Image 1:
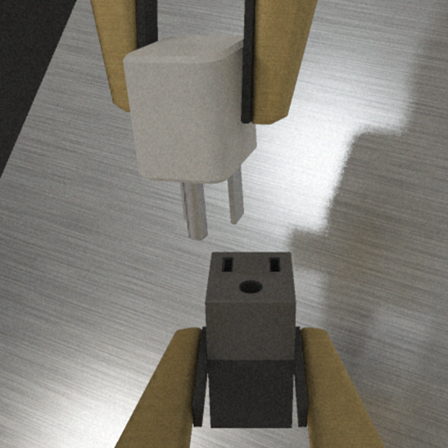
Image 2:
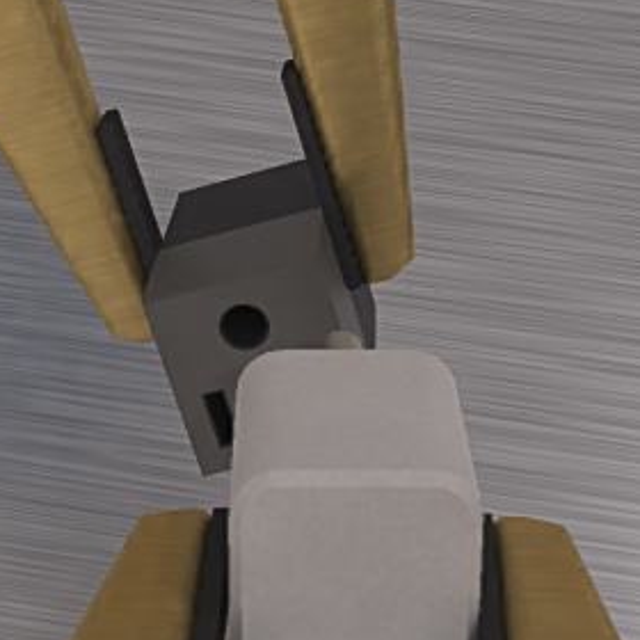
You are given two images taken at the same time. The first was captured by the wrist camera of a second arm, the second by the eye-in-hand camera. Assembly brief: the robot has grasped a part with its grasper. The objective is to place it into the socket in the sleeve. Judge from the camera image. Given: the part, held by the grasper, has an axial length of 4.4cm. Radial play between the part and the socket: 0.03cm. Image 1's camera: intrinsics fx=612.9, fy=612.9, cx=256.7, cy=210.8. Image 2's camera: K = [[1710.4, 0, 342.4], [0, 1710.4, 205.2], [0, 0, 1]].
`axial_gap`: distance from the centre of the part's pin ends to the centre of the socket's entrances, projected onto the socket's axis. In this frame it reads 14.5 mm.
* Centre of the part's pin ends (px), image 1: (207, 226)
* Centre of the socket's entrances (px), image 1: (250, 274)
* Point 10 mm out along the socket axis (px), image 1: (250, 240)
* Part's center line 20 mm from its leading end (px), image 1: (199, 150)
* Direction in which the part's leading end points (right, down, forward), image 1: [0.05, 0.91, 0.42]
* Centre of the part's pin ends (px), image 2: (340, 395)
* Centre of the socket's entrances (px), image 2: (258, 369)
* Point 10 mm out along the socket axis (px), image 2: (252, 405)
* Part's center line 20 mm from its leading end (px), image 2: (345, 480)
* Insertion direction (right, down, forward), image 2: [0.02, -0.33, 0.94]
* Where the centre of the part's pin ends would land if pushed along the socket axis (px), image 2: (343, 343)
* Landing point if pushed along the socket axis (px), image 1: (209, 275)
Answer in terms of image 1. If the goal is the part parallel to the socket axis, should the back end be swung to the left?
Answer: No
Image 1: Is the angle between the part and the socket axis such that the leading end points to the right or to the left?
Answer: Right
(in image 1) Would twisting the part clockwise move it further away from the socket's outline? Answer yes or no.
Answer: Yes
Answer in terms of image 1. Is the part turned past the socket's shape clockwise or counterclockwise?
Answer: clockwise
